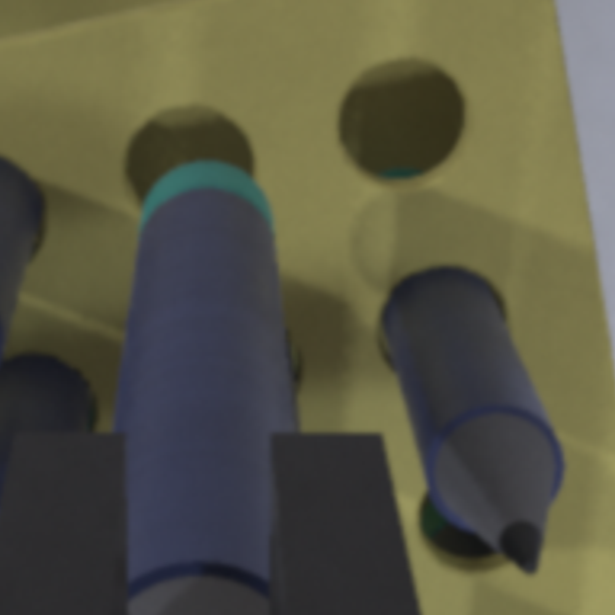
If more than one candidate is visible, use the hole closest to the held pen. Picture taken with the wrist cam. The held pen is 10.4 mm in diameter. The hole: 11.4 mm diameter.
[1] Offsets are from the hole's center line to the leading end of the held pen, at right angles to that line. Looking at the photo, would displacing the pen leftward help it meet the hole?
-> Yes
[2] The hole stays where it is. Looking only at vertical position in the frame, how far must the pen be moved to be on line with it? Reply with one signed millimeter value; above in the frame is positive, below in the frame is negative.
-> -0.7 mm
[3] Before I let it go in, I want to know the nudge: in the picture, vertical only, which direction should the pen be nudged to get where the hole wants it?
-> Down
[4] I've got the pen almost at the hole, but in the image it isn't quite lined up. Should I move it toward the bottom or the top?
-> bottom
